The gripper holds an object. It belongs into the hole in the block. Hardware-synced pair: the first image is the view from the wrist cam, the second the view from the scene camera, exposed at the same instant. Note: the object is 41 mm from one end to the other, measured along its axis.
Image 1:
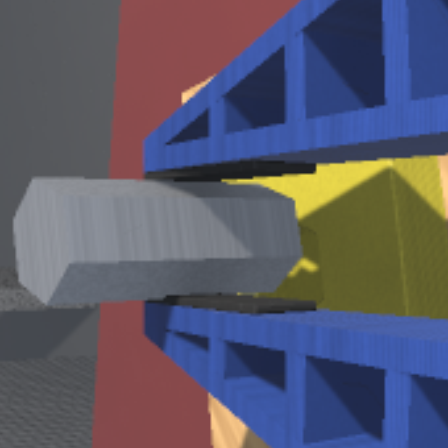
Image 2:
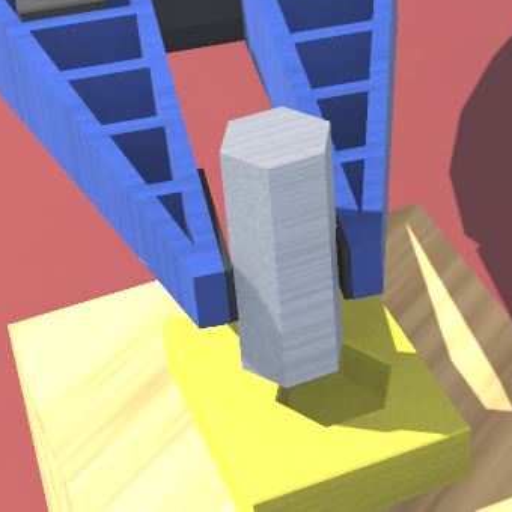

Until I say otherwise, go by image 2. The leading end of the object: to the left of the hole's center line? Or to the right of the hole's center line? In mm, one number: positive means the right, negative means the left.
-6.3
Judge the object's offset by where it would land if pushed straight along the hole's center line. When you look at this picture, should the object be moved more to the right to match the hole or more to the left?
right
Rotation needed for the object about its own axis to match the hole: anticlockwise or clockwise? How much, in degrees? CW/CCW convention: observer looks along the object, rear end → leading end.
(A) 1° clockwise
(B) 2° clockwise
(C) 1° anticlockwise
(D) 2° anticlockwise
B
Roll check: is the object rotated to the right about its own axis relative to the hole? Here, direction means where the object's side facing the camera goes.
Yes
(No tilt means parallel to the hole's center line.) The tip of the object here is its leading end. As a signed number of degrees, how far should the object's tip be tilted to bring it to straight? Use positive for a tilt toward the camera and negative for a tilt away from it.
-3°
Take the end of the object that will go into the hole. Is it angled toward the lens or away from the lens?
Toward the lens
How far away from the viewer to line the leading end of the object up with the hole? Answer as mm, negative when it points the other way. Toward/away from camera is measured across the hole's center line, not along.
-1.4
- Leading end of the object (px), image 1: (266, 237)
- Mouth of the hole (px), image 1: (285, 273)
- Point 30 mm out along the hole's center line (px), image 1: (129, 277)
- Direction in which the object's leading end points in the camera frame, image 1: [0.84, -0.01, 0.54]
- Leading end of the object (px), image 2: (293, 351)
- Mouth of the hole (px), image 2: (334, 381)
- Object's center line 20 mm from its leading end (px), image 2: (284, 251)
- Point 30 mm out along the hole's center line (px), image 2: (324, 238)
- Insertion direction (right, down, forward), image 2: [0.05, 0.83, 0.56]
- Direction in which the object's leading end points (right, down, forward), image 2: [0.05, 0.86, 0.51]
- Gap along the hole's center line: 6.0 mm
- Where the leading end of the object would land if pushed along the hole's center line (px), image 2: (295, 378)
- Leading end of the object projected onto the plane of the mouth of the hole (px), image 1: (295, 237)
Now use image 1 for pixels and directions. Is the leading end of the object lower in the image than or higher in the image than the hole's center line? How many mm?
5.9 mm higher
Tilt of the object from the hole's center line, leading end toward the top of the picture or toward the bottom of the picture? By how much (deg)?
1° up
